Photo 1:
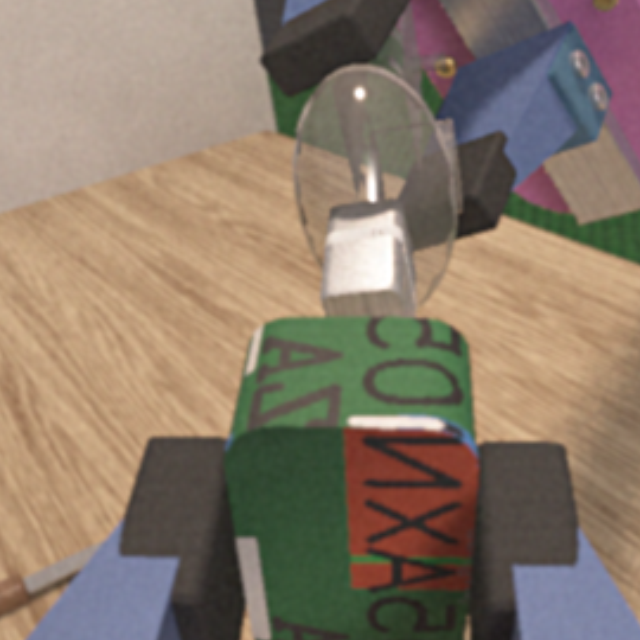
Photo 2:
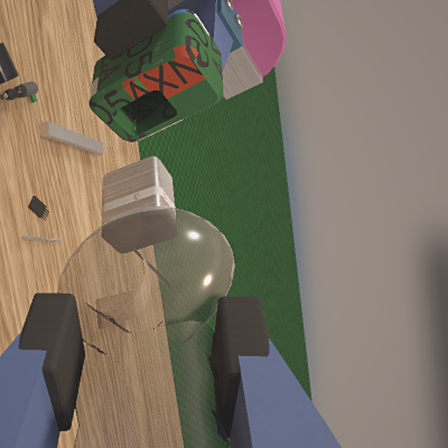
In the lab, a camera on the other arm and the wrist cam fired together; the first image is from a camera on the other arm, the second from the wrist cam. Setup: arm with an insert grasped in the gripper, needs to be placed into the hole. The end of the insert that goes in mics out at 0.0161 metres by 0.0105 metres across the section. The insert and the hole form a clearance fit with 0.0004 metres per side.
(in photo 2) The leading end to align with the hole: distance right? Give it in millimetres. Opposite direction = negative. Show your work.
Leading end at (137, 176), hole at (144, 114)
Gap along the axis ≈ 23.4 mm
Pushed straight in, it lands at (141, 111)
Its miss has a component of 2.9 px left
Scale that way ≈ 3.5 px/mm
Offset = 2.9 / 3.5 = 0.8 mm
Answer: +0.8

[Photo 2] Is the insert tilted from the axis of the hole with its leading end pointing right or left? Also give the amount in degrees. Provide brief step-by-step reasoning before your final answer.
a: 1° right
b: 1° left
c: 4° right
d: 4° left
Leading end at (137, 176)
50 mm back along its center line: (144, 367)
If it were straight, that would be at (124, 371)
The difference has a component of 19.2 px right
At about 4.99 px/mm, that's 19.2 / 4.99 = 3.8 mm
Its back end leans asin(3.8 / 50) = 4° that way, so its leading end points left
Answer: d

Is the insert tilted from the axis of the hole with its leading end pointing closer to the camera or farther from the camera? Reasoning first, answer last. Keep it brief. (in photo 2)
Leading end at (137, 176)
50 mm back along its center line: (144, 367)
If it were straight, that would be at (124, 371)
The difference has a component of 4.0 px closer to the camera
At about 1.28 px/mm, that's 4.0 / 1.28 = 3.1 mm
Its back end leans asin(3.1 / 50) = 4° that way, so its leading end points farther from the camera
Answer: farther

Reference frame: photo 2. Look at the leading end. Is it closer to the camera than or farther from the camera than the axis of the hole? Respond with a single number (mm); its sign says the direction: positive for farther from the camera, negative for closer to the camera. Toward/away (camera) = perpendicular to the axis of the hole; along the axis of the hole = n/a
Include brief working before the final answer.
Photo 2: leading end at (137, 176), hole at (144, 114)
Photo 1: leading end at (369, 335), hole at (350, 466)
Let g be the gap along the axis, d the offset away from photo 2's camera, and s the offset to the right in photo 2
s ≈ -0.8 mm
In photo 2 it looks 15.6 mm out along the axis: 0.69 g + 0.72 d = 15.6
In photo 1 it looks 17.0 mm out along the axis: 0.73 g - 0.47 d + 0.5 s = 17.0
Solving: g = 23.4 mm, d = -0.7 mm
Answer: -0.7

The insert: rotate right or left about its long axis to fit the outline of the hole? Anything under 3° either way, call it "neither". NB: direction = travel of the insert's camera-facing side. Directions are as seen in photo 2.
left

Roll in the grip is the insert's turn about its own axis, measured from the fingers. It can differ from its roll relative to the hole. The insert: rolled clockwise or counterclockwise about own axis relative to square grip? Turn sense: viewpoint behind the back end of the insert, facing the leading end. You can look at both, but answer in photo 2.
counterclockwise
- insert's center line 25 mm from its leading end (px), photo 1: (375, 218)
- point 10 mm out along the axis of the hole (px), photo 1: (354, 405)
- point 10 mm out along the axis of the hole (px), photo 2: (142, 140)
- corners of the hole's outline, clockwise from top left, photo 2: (108, 114), (157, 87), (179, 114), (132, 137)
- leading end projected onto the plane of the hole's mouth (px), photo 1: (361, 467)
